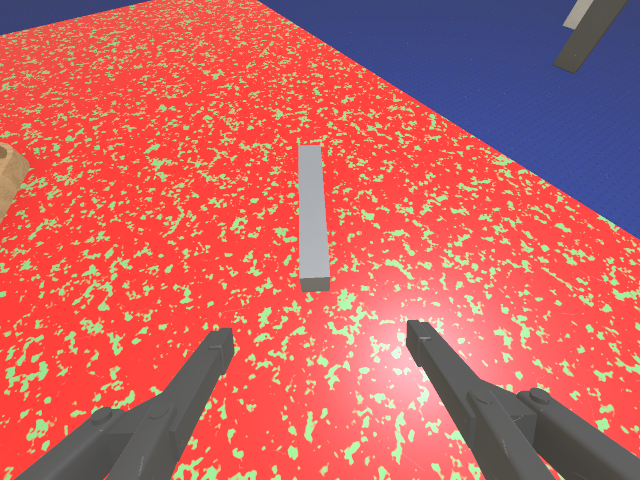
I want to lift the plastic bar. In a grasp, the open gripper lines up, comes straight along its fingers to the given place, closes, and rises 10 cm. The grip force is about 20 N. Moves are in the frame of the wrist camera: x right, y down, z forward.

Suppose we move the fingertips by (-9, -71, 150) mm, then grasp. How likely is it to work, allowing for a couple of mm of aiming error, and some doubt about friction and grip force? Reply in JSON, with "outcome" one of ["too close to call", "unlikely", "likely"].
{"outcome": "likely"}

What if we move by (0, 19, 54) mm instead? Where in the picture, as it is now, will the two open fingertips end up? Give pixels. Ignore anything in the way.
(260, 340) and (379, 335)

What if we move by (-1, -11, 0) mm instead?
(232, 313) and (404, 306)
